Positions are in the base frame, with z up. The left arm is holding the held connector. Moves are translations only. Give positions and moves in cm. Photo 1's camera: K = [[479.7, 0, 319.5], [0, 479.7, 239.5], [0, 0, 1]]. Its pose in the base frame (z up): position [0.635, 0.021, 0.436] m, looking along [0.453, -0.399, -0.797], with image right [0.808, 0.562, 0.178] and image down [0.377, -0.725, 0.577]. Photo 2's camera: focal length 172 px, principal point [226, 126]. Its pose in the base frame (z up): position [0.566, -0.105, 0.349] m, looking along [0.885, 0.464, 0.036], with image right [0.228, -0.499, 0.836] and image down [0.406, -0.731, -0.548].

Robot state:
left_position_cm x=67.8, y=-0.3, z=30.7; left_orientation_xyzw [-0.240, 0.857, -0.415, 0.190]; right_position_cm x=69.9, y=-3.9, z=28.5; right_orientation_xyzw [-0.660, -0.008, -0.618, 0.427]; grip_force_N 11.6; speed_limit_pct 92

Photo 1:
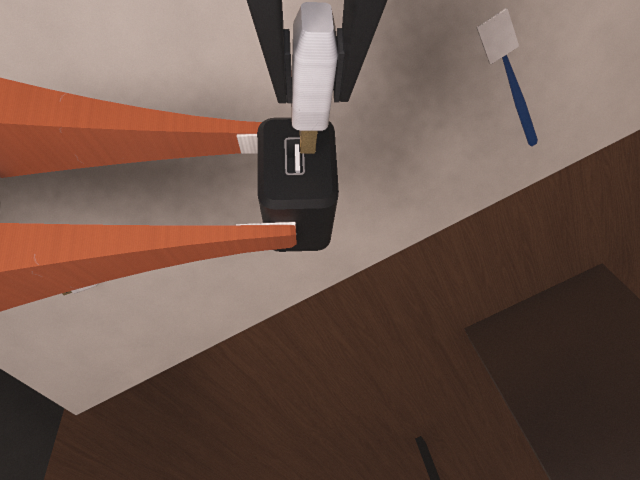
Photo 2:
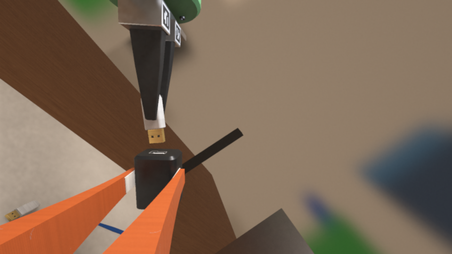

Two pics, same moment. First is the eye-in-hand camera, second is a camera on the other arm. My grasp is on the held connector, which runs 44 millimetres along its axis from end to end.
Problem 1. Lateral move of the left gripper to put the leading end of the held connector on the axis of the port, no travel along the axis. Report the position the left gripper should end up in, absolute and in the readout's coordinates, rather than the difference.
x=67.5, y=-0.6, z=30.8
